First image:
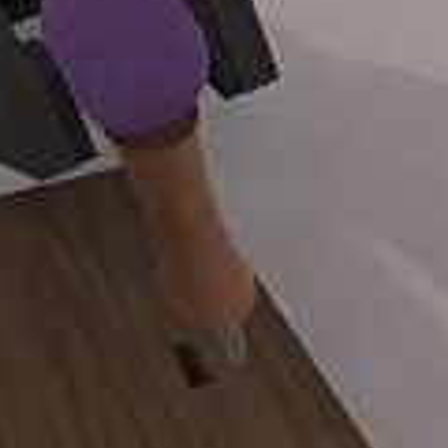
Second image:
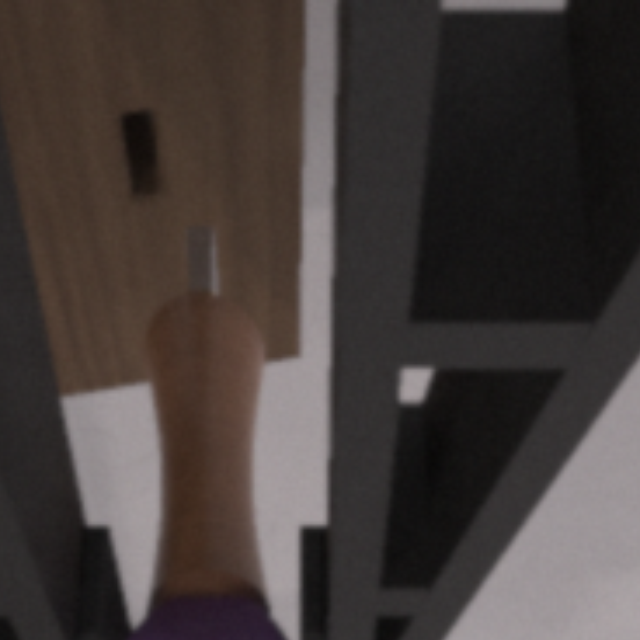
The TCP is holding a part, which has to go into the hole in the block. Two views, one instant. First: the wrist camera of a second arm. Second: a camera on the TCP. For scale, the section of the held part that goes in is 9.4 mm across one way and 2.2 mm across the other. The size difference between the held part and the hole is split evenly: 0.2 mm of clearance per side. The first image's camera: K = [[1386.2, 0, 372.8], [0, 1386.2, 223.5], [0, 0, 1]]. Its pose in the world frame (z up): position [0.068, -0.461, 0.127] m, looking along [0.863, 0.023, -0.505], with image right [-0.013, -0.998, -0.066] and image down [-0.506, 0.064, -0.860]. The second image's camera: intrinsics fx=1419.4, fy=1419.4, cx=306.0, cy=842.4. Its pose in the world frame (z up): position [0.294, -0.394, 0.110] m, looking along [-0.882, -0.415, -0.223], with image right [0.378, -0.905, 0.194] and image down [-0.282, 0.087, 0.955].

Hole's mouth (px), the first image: (191, 361)
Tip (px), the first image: (229, 343)
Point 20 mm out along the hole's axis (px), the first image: (167, 218)
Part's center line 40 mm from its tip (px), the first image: (122, 40)
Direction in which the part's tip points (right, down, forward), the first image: [0.21, 0.80, 0.56]
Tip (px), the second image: (202, 260)
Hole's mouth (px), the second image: (143, 159)
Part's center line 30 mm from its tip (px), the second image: (209, 594)
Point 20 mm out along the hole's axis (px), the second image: (186, 377)
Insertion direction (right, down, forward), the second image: [-0.19, -0.96, 0.22]
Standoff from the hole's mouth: 5 mm
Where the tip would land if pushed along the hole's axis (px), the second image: (191, 205)
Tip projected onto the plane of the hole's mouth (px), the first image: (235, 381)
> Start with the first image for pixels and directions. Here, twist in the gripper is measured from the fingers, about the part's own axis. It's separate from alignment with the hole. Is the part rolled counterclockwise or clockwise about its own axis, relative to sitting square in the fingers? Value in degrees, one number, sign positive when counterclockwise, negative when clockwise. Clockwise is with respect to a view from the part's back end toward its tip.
-1
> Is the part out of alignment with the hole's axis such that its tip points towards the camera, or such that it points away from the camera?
Away
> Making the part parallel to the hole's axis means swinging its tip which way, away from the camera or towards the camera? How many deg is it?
Towards, 3°
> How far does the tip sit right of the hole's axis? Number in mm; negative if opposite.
5
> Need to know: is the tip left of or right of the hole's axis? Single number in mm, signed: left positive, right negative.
-5
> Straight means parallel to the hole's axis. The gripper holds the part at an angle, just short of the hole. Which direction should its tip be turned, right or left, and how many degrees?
Left, 9 degrees
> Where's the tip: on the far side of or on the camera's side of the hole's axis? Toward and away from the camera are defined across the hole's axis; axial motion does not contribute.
Camera's side
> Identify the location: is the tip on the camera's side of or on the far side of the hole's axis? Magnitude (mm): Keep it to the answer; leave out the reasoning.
Camera's side, 6 mm
